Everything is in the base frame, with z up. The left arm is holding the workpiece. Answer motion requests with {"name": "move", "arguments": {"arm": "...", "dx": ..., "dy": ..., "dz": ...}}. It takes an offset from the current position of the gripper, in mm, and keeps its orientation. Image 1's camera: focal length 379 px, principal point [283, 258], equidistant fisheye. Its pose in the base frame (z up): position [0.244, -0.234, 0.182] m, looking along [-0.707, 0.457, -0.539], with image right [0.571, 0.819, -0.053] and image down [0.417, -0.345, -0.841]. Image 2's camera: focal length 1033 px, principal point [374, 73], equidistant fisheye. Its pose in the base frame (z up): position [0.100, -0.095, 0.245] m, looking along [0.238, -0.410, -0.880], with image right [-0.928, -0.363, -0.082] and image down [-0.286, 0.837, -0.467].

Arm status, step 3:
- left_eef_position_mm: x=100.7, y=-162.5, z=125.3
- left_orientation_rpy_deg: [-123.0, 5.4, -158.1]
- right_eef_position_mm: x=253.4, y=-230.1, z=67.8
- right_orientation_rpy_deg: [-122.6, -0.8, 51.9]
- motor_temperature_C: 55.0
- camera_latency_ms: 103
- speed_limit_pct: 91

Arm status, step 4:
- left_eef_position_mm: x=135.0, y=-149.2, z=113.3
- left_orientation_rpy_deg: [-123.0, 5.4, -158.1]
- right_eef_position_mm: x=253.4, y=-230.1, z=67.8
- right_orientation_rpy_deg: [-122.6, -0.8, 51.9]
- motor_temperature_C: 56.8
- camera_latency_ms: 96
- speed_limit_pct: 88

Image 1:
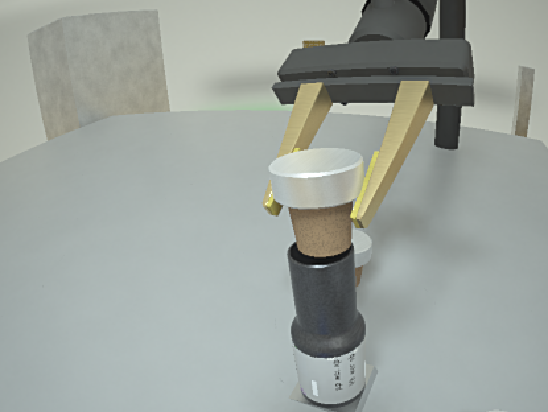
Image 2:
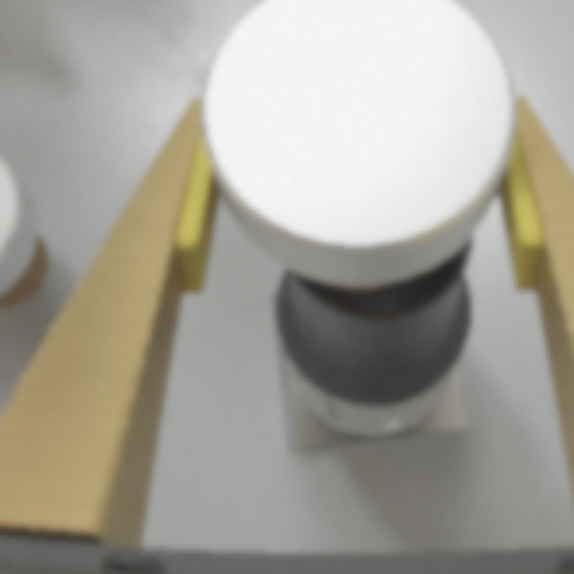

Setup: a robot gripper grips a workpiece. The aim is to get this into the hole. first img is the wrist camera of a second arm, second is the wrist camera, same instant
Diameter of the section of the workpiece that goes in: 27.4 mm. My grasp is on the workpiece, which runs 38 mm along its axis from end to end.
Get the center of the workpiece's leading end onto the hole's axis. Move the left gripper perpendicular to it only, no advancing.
{"name": "move", "arguments": {"arm": "left", "dx": -2.9, "dy": -0.5, "dz": -0.3}}
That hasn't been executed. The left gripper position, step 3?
x=100.7, y=-162.5, z=125.3
